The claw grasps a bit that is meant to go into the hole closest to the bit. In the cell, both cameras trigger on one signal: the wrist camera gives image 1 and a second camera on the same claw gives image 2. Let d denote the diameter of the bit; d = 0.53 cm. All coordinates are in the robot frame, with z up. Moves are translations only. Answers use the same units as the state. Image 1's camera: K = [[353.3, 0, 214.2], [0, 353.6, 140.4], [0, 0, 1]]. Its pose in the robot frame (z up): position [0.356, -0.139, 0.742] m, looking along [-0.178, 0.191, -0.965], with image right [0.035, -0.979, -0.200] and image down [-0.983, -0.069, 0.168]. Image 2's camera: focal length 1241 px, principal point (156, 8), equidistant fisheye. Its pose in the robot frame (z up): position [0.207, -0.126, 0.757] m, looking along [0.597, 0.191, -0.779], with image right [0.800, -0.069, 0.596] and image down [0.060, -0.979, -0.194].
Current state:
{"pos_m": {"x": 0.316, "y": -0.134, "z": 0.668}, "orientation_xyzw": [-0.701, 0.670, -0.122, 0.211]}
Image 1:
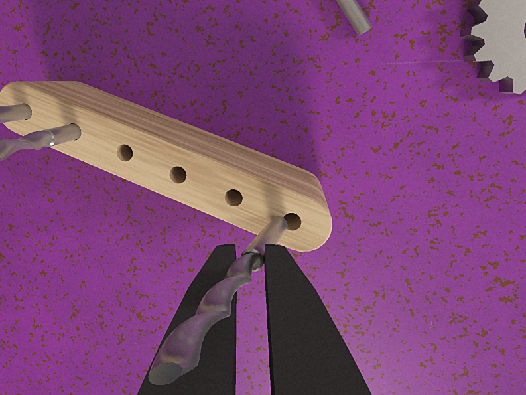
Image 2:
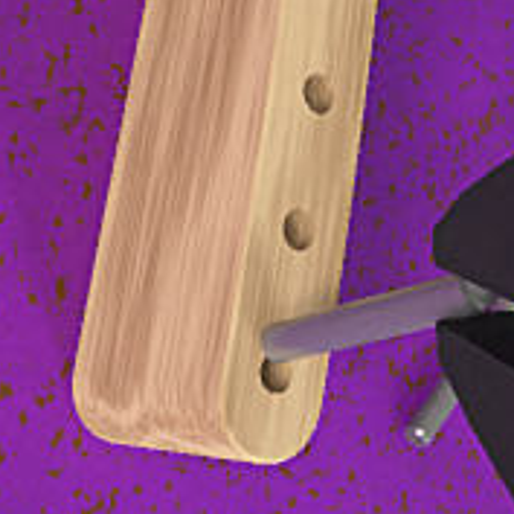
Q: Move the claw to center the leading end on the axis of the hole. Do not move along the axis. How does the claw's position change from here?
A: {"x": 0.001, "y": -0.004, "z": 0.000}
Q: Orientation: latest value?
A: [-0.701, 0.670, -0.122, 0.211]
